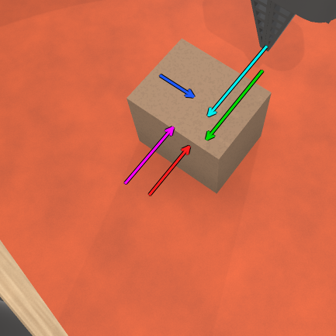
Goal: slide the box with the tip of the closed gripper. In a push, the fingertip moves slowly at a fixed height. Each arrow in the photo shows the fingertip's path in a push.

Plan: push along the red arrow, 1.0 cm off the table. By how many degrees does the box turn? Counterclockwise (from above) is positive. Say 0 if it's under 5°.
0
